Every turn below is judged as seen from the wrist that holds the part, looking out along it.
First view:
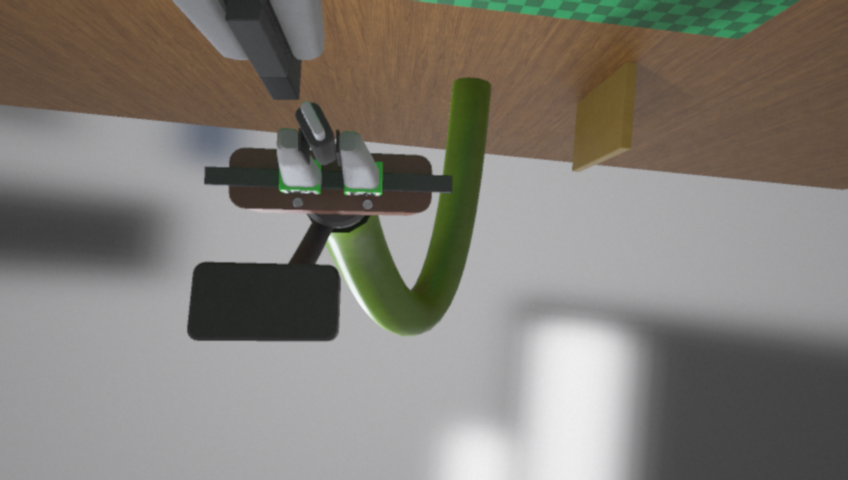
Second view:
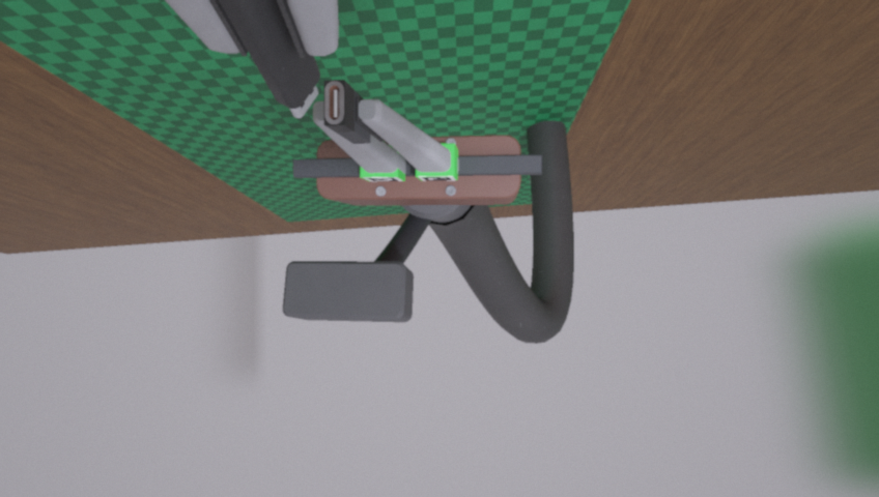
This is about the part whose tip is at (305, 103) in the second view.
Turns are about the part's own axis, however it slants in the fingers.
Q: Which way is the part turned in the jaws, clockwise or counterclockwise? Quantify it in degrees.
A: clockwise, 28 degrees
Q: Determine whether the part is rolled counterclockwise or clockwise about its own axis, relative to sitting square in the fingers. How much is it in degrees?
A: clockwise, 28 degrees
